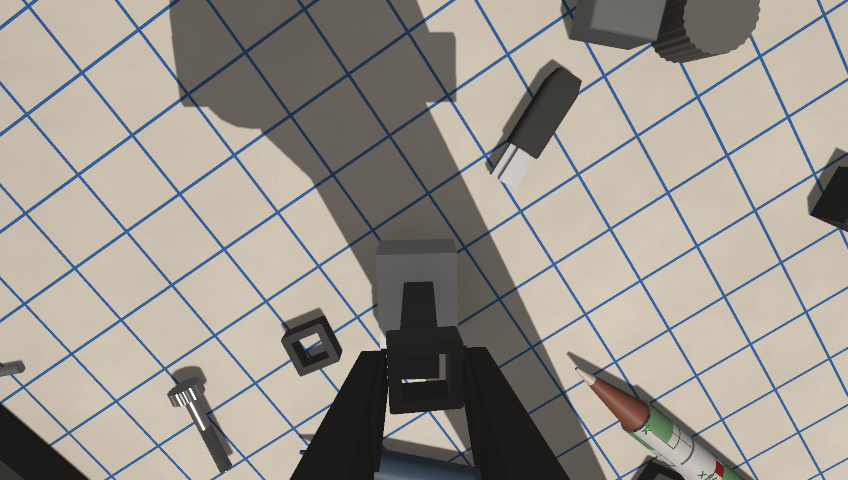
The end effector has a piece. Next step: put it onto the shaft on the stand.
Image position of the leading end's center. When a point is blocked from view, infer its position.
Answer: (422, 360)
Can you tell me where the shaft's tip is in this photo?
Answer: (419, 361)
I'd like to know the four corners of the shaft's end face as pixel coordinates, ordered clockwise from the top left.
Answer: (398, 343), (438, 341), (439, 378), (400, 379)
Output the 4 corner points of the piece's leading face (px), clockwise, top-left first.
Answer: (385, 330), (457, 325), (458, 389), (388, 395)
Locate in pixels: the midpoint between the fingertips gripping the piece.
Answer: (424, 367)
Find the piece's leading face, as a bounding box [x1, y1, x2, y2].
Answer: [385, 325, 458, 395]
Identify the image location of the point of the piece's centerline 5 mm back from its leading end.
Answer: (424, 369)
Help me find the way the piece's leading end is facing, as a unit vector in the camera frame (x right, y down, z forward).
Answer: [-0.12, -0.23, 0.97]
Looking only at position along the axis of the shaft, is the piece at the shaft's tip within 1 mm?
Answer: No
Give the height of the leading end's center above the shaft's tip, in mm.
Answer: 6 mm
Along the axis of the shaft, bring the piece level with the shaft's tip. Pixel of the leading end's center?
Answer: (422, 350)
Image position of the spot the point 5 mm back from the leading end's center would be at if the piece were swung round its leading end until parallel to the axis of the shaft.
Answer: (422, 369)
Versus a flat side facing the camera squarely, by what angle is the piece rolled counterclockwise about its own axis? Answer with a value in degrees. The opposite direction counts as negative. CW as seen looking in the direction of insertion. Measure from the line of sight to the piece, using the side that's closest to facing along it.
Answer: -9
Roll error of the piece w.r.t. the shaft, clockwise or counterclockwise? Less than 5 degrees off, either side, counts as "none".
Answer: none
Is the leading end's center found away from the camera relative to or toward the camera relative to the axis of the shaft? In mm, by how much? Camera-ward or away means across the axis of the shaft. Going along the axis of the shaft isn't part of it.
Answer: Toward, 3 mm
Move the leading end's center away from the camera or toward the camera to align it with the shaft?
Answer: Away
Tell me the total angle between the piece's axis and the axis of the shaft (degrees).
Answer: 5 degrees
